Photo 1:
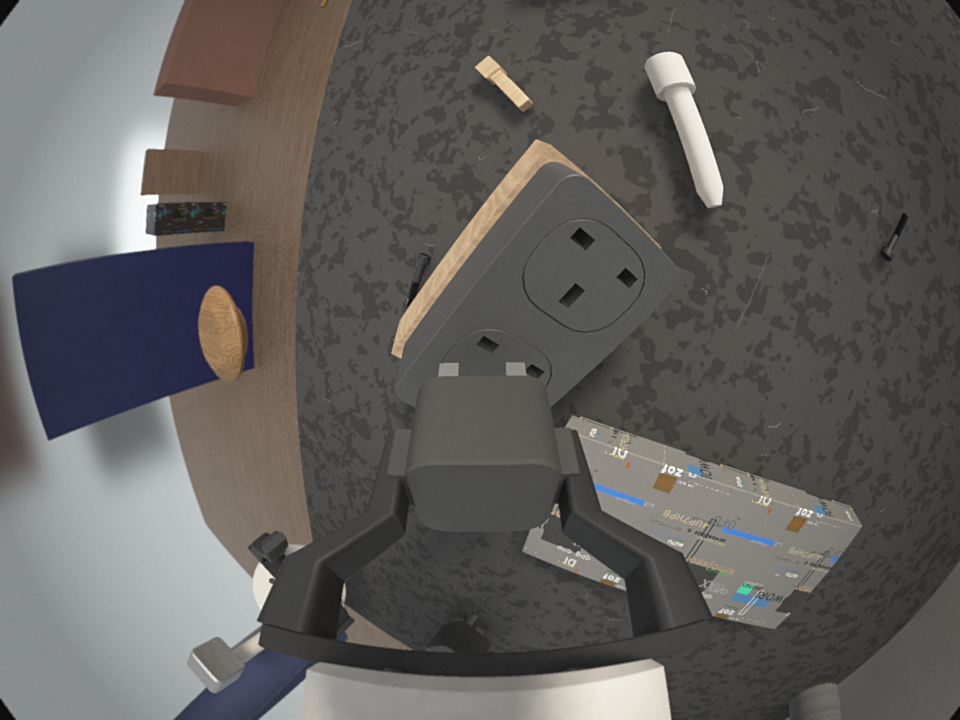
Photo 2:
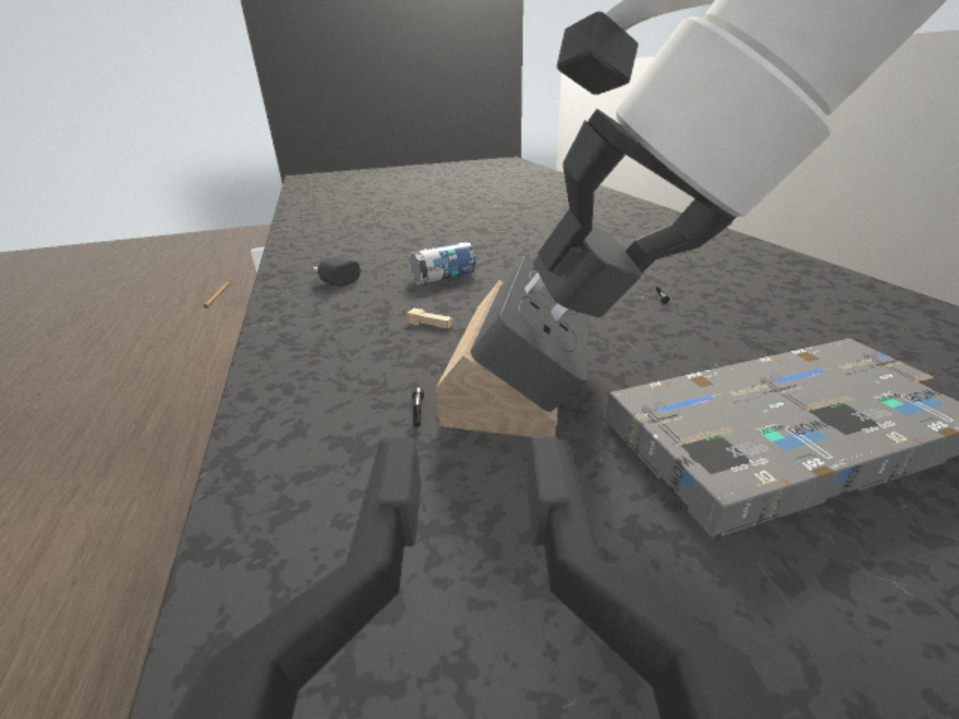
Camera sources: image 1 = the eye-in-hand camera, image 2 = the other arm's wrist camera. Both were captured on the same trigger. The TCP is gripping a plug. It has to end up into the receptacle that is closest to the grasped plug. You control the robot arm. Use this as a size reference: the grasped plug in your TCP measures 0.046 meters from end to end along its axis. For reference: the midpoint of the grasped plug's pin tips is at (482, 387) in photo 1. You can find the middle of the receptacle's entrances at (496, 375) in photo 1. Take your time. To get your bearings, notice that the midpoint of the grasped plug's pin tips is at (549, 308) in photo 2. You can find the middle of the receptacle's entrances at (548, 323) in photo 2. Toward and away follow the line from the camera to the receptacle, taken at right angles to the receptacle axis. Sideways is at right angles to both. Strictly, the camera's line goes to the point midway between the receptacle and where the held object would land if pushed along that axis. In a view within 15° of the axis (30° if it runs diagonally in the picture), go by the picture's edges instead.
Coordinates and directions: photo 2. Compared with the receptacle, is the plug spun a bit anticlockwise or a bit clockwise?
anticlockwise
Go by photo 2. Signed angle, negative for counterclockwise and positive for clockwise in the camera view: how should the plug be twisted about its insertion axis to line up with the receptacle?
37°
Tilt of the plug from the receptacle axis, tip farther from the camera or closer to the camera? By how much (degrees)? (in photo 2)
2° farther
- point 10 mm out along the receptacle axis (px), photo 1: (498, 393)
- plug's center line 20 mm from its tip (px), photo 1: (482, 430)
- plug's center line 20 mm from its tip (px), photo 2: (572, 282)
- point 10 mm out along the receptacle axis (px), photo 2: (559, 311)
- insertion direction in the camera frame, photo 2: [-0.55, 0.65, 0.53]
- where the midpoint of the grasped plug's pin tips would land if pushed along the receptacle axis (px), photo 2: (540, 319)
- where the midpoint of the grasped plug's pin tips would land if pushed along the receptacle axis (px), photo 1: (481, 371)
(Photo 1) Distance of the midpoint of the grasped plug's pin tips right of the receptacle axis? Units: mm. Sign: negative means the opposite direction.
-5
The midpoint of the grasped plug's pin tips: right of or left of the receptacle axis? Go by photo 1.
left
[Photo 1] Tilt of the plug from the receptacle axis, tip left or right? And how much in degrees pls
2° right
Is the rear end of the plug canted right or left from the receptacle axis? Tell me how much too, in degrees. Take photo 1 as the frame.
2° left
